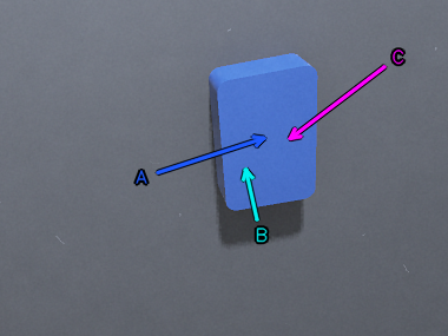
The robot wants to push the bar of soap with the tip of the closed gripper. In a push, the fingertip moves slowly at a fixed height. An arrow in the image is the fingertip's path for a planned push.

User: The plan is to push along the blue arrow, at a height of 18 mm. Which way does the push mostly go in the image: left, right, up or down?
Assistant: right

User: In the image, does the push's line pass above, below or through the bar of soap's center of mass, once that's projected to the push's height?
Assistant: Through it

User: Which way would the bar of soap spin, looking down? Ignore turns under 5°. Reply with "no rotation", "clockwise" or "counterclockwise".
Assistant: no rotation
